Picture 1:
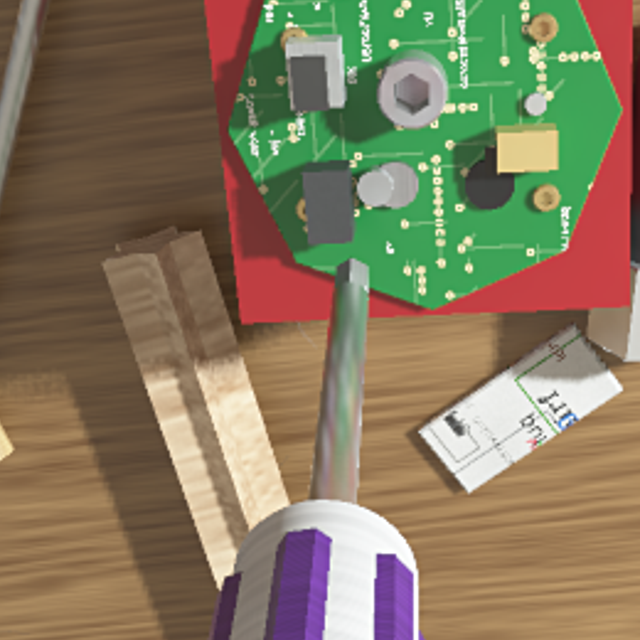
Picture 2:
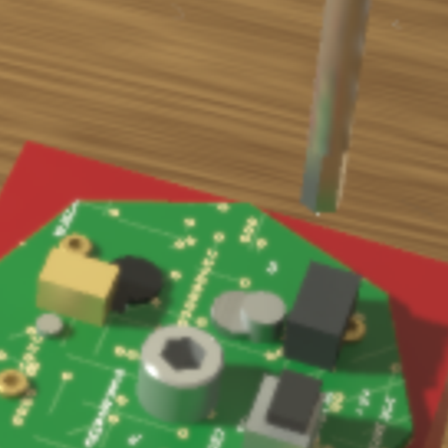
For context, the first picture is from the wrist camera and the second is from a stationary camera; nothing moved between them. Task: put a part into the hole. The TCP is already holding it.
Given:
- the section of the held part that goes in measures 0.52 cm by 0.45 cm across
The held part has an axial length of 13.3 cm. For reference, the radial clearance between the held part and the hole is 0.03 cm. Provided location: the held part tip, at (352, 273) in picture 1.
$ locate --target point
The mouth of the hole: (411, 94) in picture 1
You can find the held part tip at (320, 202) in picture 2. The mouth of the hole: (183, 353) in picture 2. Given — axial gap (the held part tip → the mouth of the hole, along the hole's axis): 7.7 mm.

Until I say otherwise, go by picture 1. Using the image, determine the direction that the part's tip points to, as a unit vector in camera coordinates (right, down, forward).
[0.00, -0.51, 0.86]
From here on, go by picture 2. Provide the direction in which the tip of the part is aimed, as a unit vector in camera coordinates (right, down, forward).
[-0.01, 0.79, 0.61]
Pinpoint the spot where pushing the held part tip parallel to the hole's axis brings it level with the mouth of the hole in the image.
(312, 244)
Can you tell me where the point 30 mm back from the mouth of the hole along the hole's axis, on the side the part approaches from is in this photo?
(207, 182)
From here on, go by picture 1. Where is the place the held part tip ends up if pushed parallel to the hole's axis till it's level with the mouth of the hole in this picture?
(356, 258)
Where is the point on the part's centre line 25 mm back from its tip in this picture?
(346, 341)
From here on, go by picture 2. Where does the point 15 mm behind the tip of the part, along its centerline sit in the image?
(333, 111)
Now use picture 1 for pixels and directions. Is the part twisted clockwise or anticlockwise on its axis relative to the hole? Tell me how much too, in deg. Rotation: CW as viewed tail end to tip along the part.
2° clockwise
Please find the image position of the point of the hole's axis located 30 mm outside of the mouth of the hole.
(402, 140)
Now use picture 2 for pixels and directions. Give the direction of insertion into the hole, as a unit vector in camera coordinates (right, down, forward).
[-0.03, 0.75, 0.66]
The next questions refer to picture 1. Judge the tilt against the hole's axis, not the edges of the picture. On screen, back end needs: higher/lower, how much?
Higher, 3°
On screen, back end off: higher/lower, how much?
Lower, 3°
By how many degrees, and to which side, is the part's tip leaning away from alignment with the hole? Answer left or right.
2 degrees, left
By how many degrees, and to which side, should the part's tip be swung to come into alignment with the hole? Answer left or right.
2 degrees, right
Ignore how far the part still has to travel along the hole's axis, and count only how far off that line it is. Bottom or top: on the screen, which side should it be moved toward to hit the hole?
top
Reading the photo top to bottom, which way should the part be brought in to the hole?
Toward the top
